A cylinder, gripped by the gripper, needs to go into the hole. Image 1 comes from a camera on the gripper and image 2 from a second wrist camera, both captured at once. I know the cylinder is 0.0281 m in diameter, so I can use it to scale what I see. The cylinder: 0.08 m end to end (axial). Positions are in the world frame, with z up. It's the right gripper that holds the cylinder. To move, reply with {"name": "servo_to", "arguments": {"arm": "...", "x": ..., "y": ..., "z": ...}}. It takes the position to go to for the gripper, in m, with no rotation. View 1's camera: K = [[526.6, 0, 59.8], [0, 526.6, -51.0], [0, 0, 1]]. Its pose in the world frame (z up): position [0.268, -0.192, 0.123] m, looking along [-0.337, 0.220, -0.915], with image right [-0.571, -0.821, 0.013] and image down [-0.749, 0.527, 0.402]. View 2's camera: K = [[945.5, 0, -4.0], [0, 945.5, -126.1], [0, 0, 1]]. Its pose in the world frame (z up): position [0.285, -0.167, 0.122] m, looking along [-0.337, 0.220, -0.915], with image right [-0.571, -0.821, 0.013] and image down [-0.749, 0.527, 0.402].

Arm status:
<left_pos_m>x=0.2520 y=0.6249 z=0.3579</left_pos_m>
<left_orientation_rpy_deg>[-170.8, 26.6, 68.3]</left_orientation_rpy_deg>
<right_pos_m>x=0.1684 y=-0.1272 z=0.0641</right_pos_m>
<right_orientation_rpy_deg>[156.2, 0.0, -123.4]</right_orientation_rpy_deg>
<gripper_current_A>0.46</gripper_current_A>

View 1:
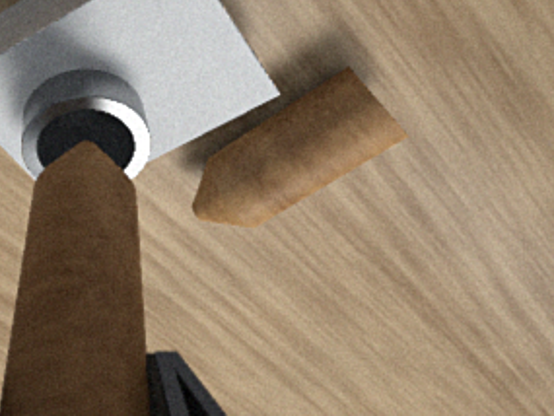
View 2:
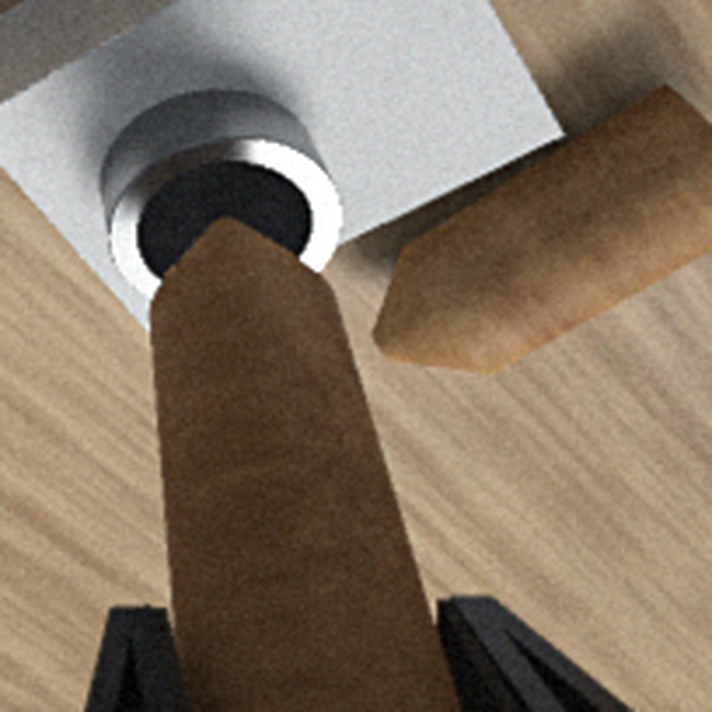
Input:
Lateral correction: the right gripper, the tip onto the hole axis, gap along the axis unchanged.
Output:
{"name": "servo_to", "arguments": {"arm": "right", "x": 0.1683, "y": -0.1269, "z": 0.0641}}
